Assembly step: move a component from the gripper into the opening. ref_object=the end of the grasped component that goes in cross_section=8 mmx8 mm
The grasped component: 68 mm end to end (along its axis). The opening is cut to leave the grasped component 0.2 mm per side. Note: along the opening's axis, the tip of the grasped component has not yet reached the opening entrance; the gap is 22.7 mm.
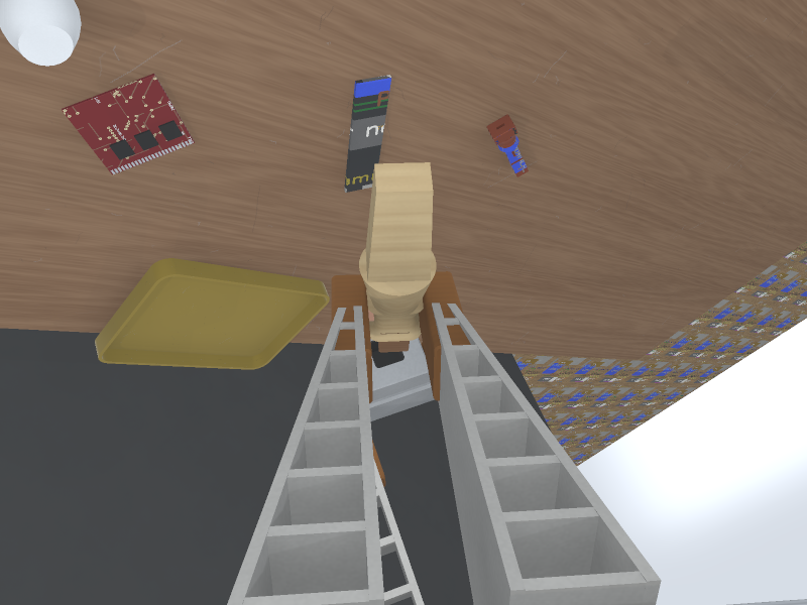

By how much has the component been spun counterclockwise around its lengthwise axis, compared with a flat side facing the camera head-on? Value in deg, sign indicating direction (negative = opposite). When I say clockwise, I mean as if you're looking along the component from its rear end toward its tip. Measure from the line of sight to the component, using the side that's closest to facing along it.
7

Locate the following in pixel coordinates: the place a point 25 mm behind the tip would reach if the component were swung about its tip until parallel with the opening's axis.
(390, 298)

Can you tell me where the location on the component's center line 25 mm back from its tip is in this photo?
(396, 291)

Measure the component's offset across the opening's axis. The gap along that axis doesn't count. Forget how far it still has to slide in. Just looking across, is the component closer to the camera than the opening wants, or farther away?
closer

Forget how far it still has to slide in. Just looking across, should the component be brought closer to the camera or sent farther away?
farther away

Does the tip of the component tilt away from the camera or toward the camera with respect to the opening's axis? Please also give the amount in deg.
4 deg toward

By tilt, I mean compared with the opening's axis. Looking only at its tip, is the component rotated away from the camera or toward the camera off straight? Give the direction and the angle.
Toward the camera, 4°

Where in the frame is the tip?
(392, 339)

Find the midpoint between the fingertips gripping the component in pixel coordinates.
(392, 297)

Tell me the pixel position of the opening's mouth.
(386, 350)

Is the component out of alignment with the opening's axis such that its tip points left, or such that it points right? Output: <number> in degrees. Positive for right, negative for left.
-4

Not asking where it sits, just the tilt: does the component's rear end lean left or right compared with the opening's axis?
right

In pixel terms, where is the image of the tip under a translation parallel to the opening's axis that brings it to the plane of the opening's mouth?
(394, 369)

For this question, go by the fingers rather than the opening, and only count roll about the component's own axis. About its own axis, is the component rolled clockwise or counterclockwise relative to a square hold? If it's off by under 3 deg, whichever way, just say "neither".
neither

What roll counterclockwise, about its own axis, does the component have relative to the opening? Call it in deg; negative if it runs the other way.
-16

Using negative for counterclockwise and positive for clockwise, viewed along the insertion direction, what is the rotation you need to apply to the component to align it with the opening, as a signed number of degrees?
-16°

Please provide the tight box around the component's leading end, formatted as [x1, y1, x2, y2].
[378, 326, 408, 352]

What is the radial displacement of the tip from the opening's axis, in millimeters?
6
